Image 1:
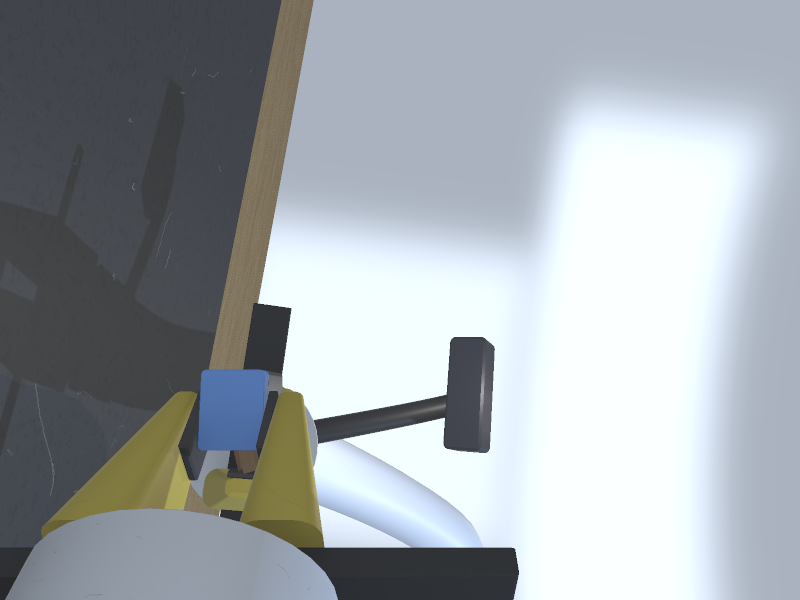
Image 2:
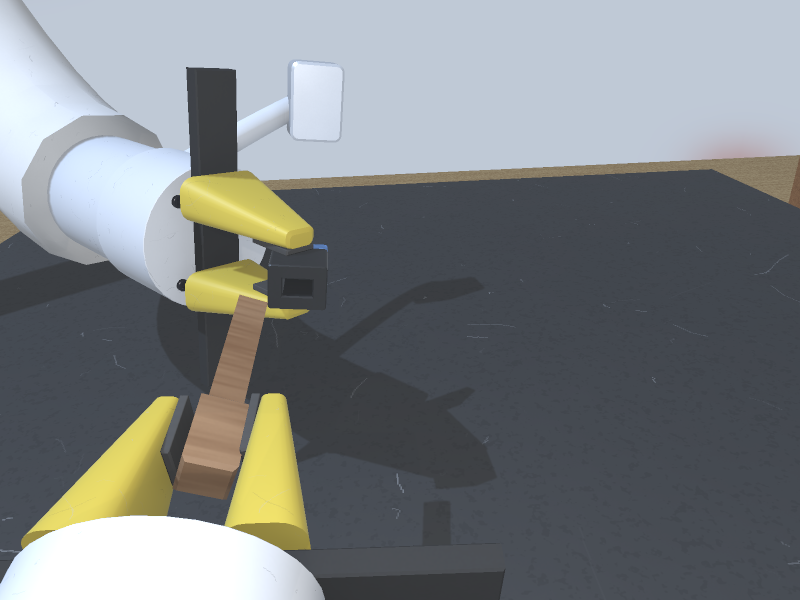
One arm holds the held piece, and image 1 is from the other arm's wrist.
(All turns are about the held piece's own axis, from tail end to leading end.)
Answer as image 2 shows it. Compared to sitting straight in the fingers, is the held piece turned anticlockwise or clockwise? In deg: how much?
clockwise, 21.7°

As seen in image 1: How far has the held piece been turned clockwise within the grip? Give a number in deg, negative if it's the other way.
-21.7

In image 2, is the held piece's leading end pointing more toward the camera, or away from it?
away

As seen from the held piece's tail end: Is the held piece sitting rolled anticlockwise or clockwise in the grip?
clockwise

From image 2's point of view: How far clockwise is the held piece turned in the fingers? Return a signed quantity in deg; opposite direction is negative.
21.7
